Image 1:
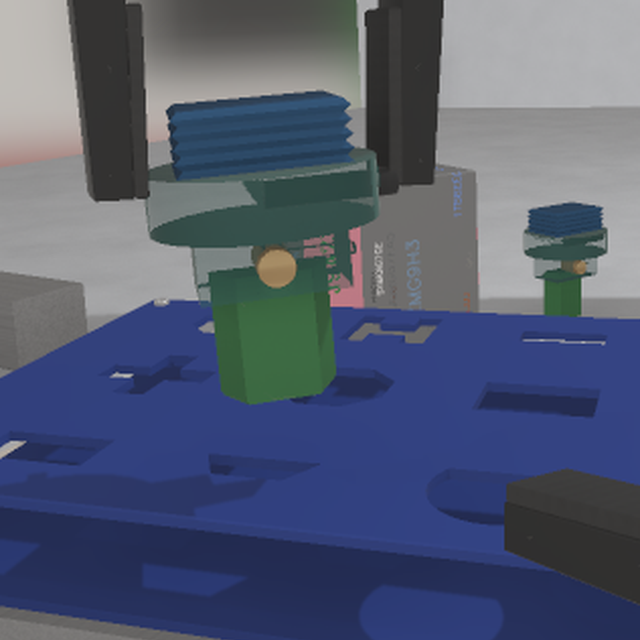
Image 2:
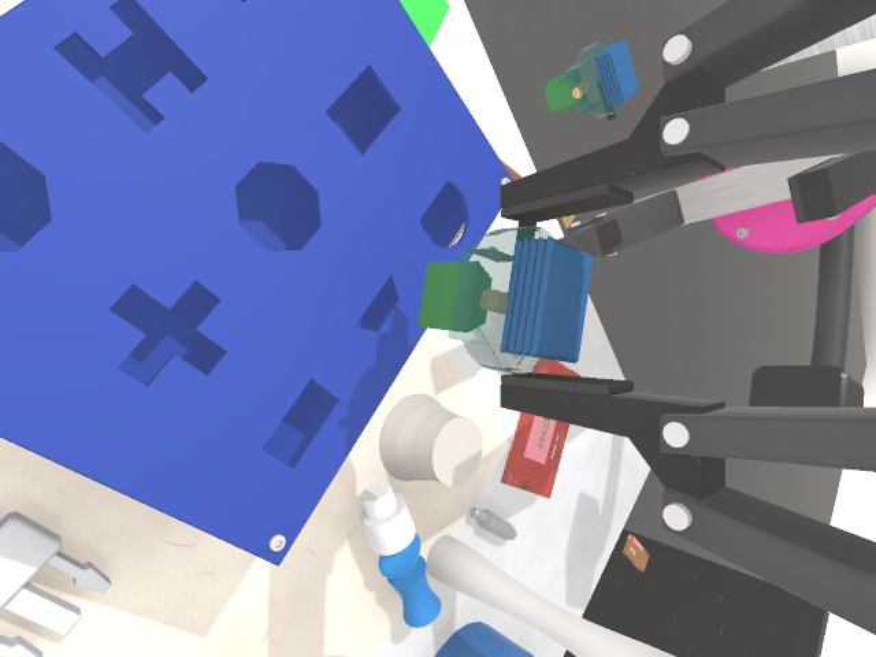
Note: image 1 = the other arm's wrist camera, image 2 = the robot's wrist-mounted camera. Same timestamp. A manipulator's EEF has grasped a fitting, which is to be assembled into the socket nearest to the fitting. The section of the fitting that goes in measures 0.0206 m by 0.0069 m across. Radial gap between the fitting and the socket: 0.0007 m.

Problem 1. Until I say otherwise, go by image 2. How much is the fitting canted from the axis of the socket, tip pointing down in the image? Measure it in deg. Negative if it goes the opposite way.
-2.4

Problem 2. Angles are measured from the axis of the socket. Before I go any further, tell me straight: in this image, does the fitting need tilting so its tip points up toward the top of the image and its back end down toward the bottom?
No

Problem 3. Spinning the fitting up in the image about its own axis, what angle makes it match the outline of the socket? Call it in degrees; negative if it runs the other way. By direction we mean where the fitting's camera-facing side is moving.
+30.3

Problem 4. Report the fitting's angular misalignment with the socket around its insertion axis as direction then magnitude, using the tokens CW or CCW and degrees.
CCW 30.3

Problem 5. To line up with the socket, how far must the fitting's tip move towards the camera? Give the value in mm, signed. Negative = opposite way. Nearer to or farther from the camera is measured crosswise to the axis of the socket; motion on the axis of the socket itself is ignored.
+8

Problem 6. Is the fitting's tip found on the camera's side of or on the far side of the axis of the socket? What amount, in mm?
8 mm to the far side

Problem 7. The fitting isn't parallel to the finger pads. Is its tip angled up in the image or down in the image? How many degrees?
4.7° up
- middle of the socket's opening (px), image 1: (254, 467)
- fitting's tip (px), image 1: (282, 392)
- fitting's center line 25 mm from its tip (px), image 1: (268, 253)
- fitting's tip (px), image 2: (430, 296)
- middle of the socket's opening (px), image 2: (381, 307)
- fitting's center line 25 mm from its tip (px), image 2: (488, 299)
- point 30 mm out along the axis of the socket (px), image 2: (440, 308)
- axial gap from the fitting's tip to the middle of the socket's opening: 16 mm
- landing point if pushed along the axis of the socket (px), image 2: (400, 296)
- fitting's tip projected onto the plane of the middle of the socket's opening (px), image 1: (287, 479)
